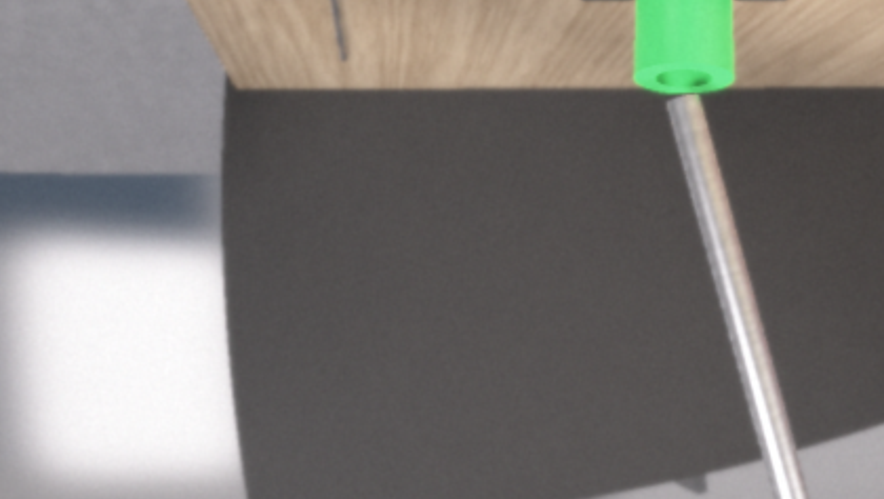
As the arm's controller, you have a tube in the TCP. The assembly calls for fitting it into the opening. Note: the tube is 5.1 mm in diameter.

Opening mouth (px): (684, 78)
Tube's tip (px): (682, 99)
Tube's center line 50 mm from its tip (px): (769, 416)
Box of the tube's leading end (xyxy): [666, 94, 698, 105]
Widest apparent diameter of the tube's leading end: 33 px
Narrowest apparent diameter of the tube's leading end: 7 px
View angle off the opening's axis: 72°
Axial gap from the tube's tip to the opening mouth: 3.2 mm
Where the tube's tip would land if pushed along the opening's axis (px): (682, 80)
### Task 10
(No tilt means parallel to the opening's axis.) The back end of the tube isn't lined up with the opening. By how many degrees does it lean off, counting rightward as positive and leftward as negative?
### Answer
+15°
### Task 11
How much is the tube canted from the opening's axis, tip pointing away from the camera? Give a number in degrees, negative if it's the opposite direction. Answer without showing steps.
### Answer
-3
